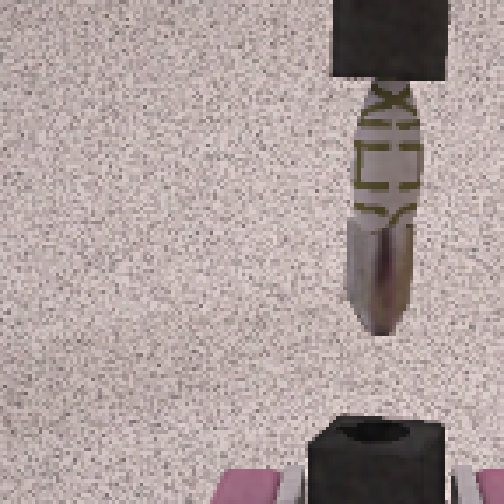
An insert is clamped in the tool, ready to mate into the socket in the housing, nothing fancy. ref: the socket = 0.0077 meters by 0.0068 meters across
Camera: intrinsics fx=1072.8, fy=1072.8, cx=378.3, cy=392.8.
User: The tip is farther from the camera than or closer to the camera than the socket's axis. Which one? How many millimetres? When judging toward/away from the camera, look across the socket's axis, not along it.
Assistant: 2 mm farther

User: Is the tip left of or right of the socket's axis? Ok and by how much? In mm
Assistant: 0 mm

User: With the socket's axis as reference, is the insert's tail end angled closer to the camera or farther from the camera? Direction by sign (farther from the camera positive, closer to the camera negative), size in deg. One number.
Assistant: 0

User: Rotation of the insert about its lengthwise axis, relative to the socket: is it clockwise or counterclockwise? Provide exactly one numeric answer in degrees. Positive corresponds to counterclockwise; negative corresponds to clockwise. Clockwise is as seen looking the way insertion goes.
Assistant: -13

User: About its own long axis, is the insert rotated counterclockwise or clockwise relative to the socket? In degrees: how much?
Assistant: 13° clockwise

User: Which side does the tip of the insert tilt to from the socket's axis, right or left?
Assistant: left

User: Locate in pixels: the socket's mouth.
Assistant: [377, 432]

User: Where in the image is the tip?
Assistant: [380, 332]

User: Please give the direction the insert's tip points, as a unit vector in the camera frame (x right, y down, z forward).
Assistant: [-0.04, 0.95, 0.30]

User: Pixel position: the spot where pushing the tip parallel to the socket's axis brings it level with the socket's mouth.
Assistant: [381, 427]
